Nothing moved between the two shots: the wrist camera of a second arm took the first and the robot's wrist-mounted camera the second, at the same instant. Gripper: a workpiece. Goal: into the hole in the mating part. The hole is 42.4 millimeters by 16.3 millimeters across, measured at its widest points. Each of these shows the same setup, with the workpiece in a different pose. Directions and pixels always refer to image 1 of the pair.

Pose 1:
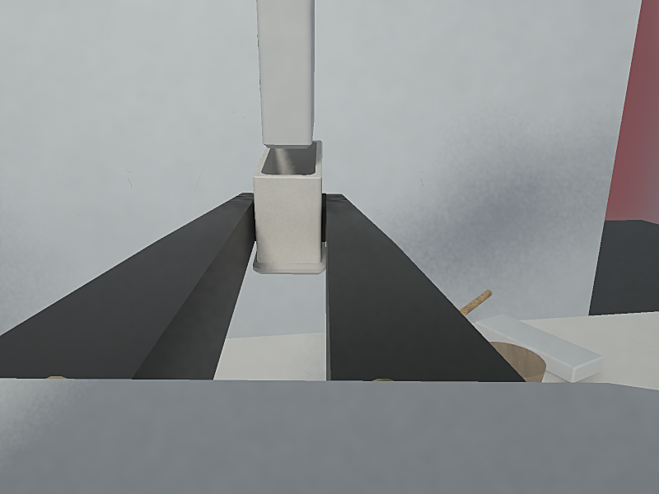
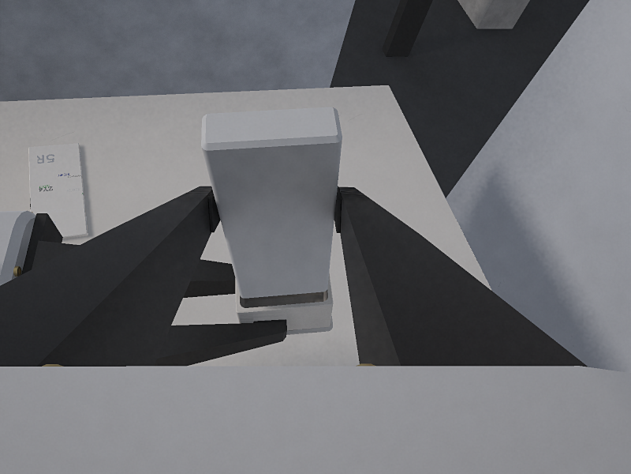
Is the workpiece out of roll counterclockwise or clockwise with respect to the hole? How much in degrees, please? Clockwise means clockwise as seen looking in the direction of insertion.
0°
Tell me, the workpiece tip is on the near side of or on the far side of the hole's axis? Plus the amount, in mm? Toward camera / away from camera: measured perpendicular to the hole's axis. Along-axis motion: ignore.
0 mm
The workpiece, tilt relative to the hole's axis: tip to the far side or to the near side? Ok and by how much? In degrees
0°
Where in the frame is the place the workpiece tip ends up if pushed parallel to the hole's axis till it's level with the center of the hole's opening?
(291, 155)

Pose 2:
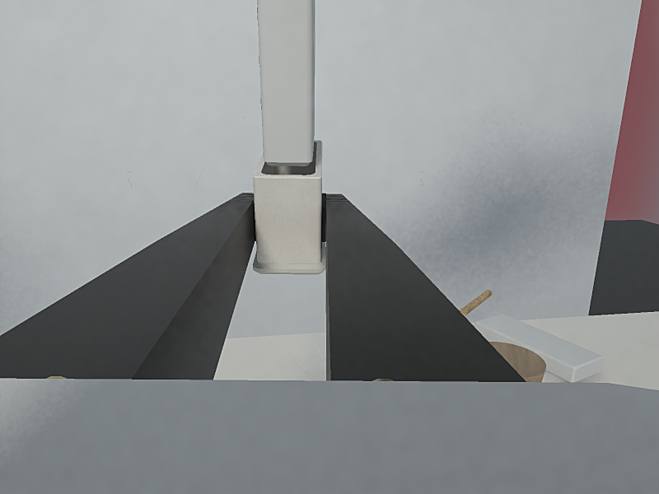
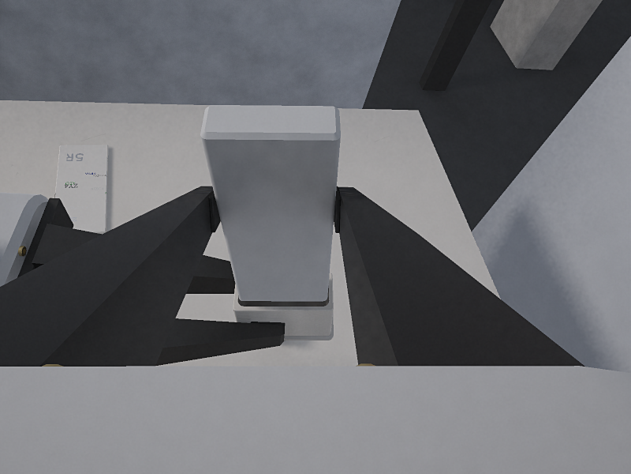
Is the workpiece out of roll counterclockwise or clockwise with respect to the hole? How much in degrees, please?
0°
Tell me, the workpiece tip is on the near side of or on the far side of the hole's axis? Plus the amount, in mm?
0 mm
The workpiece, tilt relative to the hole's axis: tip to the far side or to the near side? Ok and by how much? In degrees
0°
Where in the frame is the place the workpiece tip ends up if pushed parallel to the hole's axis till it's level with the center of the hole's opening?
(291, 156)
